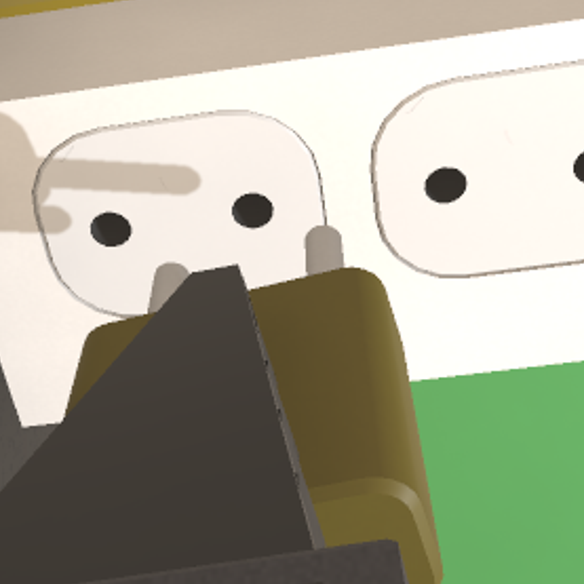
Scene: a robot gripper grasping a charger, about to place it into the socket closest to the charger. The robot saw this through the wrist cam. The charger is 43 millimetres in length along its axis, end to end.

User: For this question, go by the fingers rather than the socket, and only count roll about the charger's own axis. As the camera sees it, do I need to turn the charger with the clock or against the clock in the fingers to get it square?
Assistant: with
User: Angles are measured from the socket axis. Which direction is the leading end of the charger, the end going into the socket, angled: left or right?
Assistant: right
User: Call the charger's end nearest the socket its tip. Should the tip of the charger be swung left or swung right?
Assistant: It should be swung left.
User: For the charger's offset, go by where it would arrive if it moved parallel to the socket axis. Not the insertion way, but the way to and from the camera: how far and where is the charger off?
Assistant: 2.3 mm too close to the camera
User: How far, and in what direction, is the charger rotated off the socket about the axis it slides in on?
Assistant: 9 degrees counterclockwise
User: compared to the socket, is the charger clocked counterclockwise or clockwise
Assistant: counterclockwise
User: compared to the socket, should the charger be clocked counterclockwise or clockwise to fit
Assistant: clockwise
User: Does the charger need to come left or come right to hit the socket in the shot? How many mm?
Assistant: Left, 8.4 mm
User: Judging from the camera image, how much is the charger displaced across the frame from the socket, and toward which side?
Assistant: 8.4 mm toward the right
